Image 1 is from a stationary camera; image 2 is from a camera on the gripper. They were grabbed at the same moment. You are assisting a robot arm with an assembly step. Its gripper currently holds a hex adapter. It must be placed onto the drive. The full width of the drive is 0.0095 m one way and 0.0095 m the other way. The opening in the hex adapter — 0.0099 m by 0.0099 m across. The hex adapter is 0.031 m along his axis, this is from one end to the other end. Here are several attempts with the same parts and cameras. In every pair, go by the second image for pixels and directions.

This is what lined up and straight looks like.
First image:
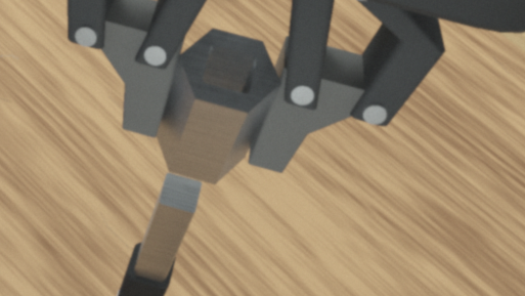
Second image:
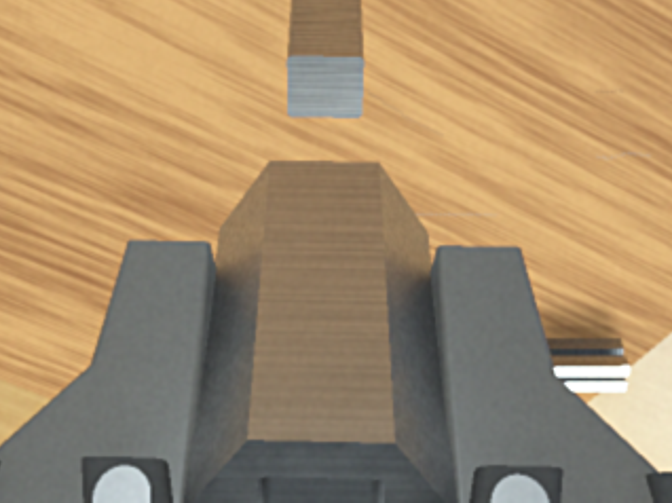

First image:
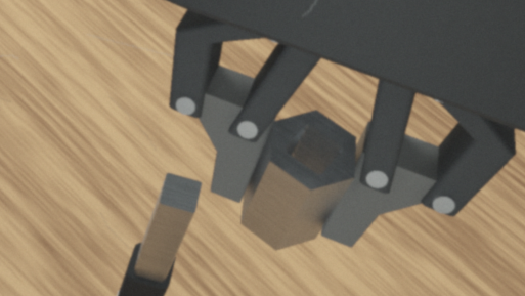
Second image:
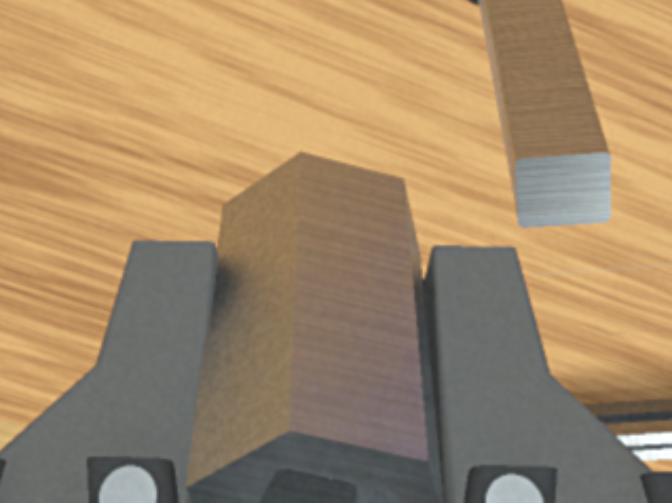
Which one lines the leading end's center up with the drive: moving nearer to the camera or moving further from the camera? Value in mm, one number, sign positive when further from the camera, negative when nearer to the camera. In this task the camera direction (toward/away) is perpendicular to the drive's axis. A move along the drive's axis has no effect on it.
-1

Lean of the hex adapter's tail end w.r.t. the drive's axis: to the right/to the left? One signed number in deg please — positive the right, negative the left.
1
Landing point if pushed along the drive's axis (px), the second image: [323, 214]
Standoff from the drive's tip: 2 mm

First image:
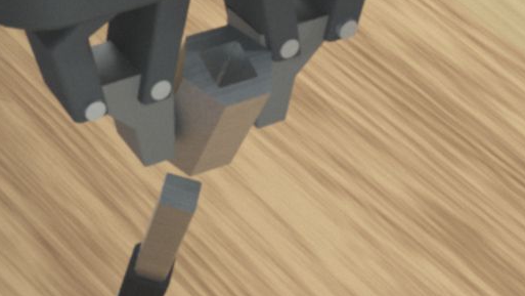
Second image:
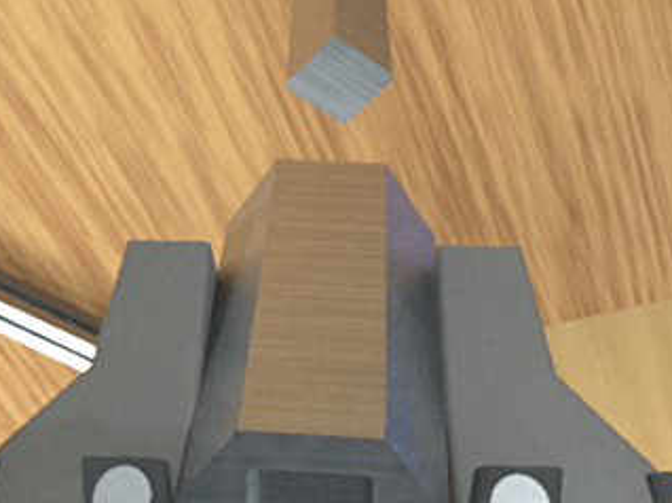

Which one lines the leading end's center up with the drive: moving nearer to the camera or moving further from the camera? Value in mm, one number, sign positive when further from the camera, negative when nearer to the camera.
-4

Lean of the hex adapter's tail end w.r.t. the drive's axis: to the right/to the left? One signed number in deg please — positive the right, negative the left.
-3
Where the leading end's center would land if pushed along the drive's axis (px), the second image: [330, 108]
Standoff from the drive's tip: 20 mm

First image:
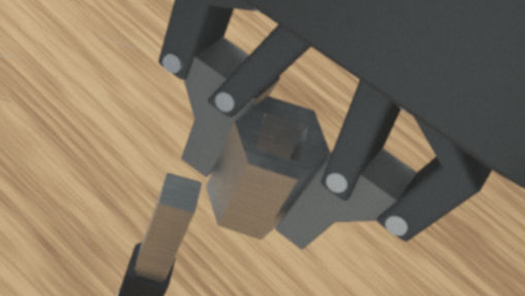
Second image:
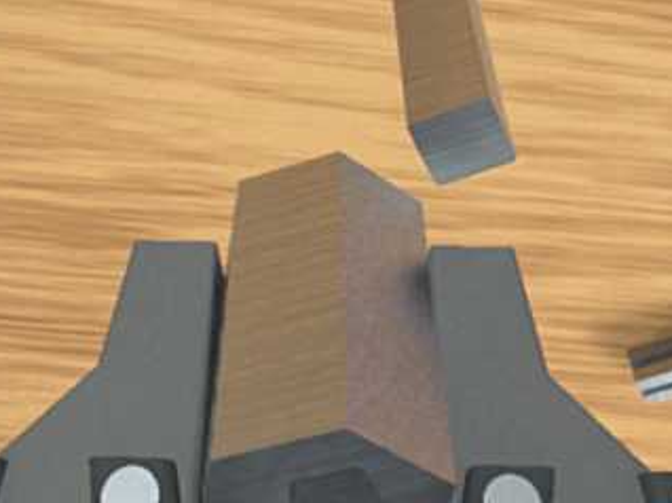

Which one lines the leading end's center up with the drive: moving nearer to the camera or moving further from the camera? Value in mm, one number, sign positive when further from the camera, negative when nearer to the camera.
-4

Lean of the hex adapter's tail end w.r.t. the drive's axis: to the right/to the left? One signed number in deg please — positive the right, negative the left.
0
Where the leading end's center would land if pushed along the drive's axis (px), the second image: [322, 180]
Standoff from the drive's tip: 7 mm

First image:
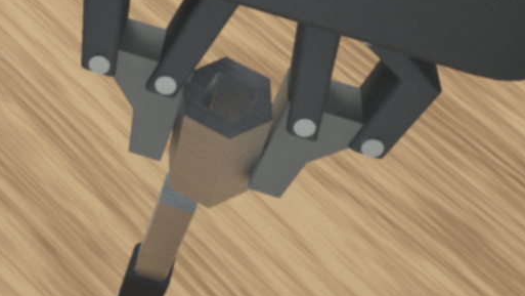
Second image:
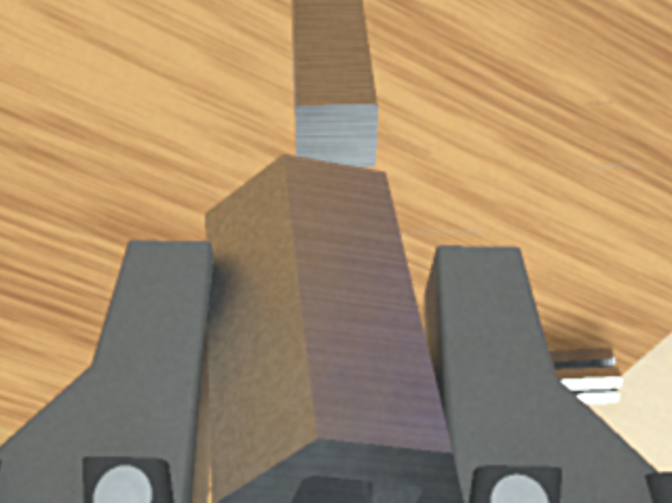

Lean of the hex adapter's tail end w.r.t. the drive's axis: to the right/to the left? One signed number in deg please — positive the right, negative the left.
4
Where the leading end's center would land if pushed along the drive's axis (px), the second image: [302, 138]
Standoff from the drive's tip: 14 mm

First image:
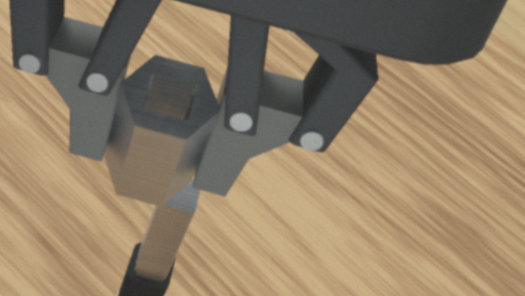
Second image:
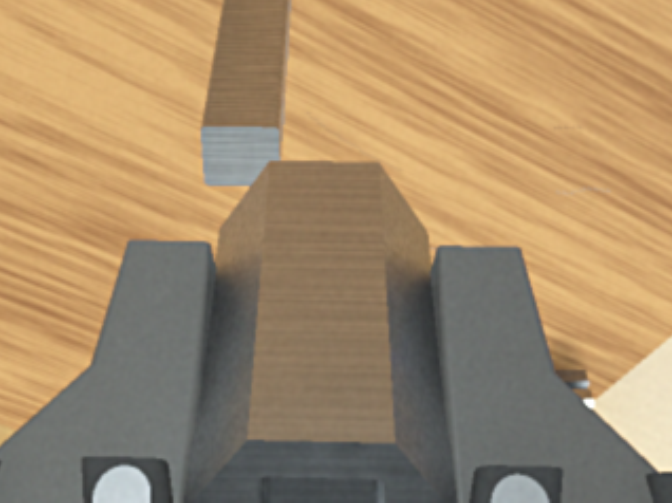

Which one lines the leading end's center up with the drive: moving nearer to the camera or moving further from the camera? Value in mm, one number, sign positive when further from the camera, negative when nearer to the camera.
7

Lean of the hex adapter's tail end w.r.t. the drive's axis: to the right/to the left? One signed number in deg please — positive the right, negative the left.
0
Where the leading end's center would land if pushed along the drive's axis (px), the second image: [324, 120]
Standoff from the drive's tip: 18 mm
